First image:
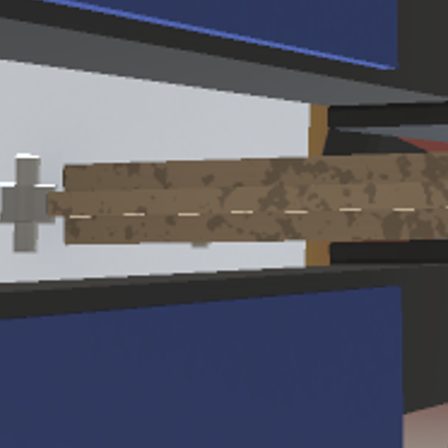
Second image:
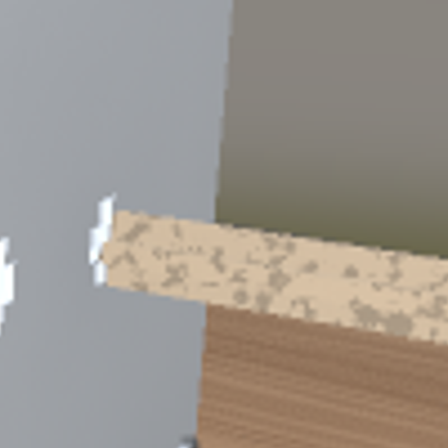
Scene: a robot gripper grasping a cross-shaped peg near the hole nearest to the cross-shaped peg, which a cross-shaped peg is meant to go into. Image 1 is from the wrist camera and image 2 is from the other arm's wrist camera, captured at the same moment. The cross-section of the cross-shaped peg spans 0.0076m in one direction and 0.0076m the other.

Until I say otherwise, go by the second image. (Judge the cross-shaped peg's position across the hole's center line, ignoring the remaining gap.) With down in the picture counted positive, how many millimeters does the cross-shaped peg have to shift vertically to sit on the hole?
-0.6 mm

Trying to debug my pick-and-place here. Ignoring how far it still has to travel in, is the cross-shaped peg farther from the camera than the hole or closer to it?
Closer

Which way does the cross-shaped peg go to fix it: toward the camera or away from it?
Away from the camera, 3.7 mm.

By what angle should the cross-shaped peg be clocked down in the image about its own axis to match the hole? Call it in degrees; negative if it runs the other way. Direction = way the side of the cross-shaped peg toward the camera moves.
0

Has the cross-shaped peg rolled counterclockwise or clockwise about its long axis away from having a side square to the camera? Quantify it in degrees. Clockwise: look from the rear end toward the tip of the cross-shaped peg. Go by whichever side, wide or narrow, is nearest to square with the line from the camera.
Unclear from this view: somewhere between 8° clockwise and 21° counterclockwise. I'd look again from closer, or from another side.

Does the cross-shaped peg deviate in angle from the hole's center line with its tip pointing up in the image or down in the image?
up

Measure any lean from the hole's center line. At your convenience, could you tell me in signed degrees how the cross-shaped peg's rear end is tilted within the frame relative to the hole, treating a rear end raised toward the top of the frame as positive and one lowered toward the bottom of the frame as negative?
-3°
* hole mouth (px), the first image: (27, 203)
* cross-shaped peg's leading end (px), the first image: (67, 204)
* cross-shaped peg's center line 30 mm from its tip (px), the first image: (360, 197)
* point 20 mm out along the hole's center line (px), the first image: (220, 209)
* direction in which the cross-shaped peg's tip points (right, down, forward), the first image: [-0.95, 0.03, 0.30]
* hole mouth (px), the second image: (104, 240)
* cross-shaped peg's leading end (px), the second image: (110, 247)
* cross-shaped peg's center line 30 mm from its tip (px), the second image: (414, 296)
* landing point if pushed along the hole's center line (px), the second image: (93, 245)
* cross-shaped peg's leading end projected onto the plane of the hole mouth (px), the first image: (51, 204)
